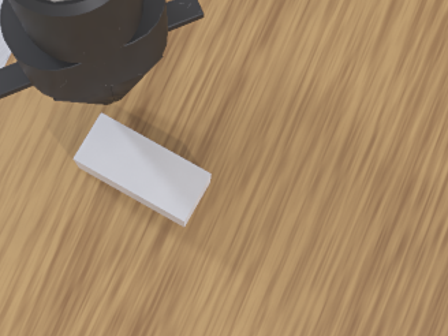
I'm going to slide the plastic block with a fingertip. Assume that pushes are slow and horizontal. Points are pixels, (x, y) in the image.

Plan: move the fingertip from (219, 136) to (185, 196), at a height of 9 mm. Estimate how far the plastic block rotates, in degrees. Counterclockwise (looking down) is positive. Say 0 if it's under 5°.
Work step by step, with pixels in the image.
In the image, it goes mostly down.
The center of mass is at (143, 170).
The push's line passes right of the center of mass.
Pushing down, right of the center of mass, turns it clockwise.
Answer: -32
